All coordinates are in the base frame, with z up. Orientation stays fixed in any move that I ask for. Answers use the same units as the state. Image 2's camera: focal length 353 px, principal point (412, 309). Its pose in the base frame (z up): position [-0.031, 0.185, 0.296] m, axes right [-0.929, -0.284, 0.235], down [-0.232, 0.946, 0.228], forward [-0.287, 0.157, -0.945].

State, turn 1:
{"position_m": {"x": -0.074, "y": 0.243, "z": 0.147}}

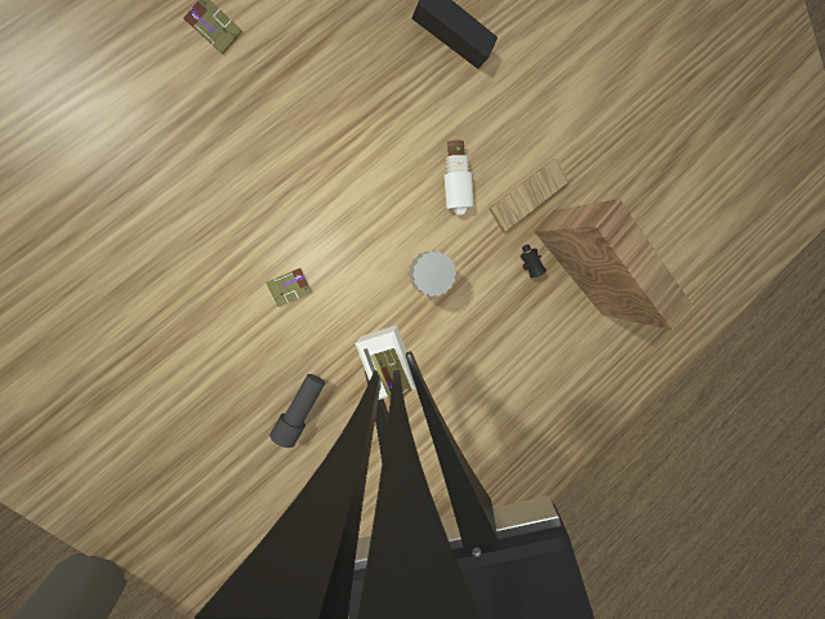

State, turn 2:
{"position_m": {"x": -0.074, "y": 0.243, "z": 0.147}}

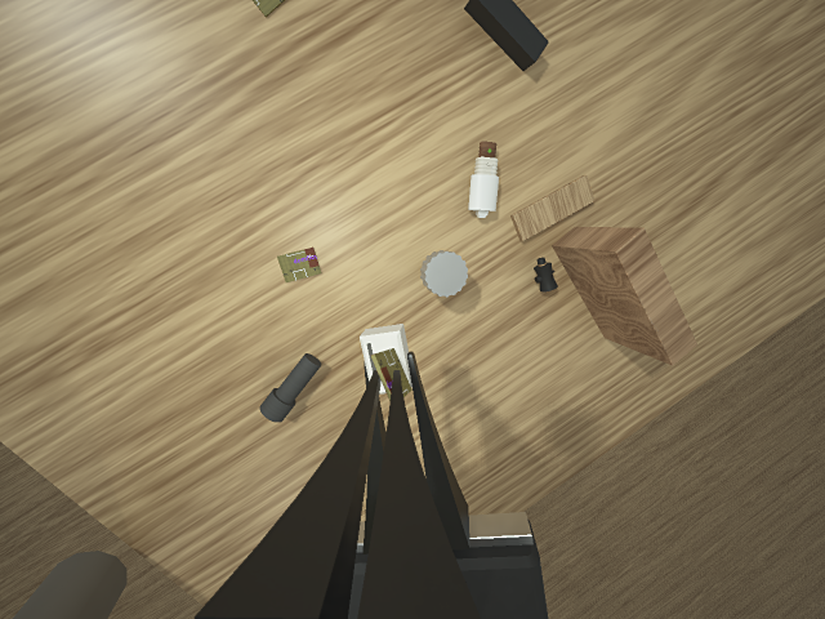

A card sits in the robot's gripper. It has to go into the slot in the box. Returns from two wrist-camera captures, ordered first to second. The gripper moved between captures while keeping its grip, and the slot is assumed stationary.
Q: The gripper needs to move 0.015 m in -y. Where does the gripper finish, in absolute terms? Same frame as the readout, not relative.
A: {"x": -0.074, "y": 0.228, "z": 0.147}
